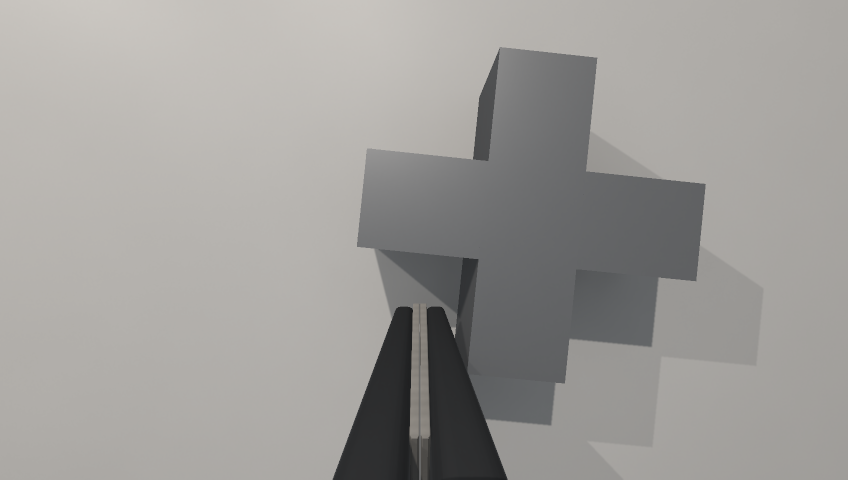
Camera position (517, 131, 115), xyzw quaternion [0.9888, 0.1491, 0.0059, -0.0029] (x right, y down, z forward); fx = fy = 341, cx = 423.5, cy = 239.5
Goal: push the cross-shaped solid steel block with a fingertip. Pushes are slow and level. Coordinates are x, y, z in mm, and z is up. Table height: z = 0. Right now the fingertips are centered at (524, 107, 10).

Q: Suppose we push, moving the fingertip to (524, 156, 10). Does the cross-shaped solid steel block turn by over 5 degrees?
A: Yes.

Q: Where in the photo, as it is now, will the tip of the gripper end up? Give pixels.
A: (466, 169)

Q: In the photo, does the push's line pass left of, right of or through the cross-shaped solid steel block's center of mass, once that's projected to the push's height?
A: Left of it

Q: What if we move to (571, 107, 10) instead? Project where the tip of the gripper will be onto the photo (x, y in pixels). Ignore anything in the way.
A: (564, 367)

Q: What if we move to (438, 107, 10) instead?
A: (148, 240)
